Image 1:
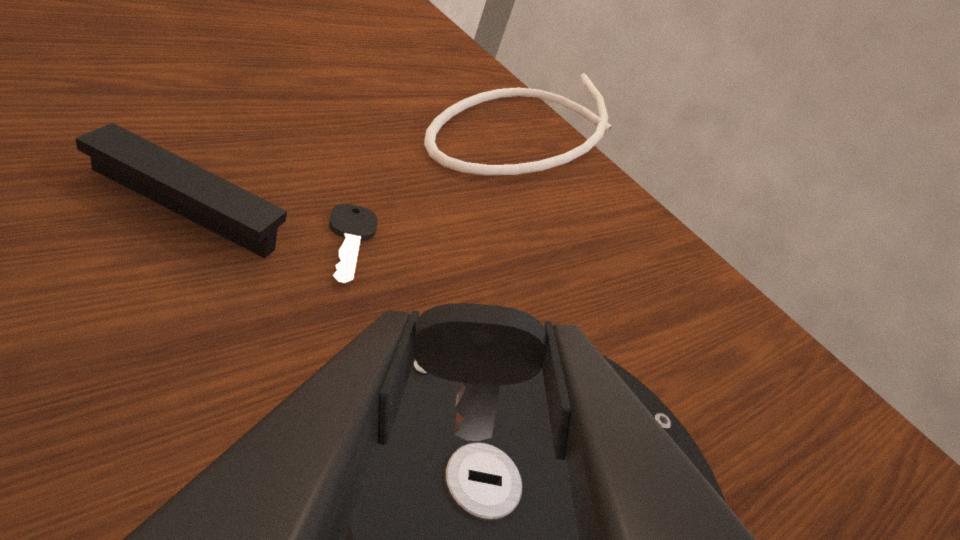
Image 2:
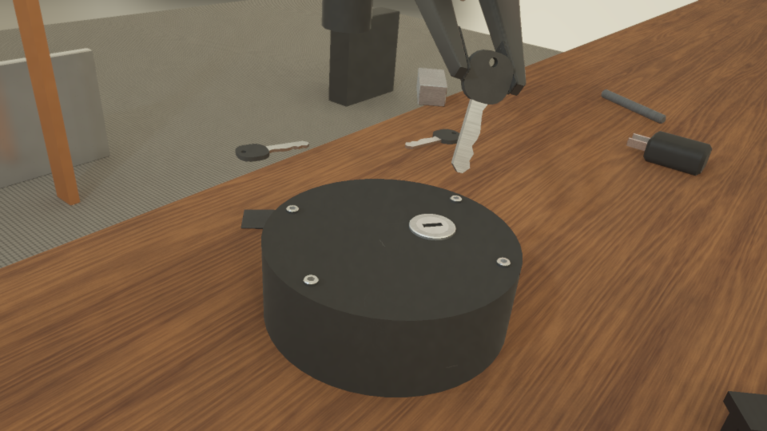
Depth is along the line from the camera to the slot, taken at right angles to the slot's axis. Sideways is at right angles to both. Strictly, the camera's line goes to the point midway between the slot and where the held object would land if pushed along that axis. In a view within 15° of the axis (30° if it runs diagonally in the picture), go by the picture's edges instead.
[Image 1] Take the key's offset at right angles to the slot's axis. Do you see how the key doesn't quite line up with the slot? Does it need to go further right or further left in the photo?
It needs to go further right.
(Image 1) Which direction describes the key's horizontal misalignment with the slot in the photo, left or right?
Left
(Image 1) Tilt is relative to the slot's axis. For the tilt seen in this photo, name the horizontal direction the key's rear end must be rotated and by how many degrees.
Right, 8°
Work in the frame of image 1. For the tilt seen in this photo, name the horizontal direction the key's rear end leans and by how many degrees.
Left, 8°
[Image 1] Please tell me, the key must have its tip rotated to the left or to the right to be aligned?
To the left.
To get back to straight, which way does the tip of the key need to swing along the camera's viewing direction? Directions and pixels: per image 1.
Toward the camera
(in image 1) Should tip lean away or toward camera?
toward
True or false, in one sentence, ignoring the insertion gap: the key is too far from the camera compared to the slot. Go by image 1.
False, it is not too far from the camera.
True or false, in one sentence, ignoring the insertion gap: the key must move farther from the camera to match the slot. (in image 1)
True, it must move farther from the camera.
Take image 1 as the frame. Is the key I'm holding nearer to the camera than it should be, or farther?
It's nearer than it should be.
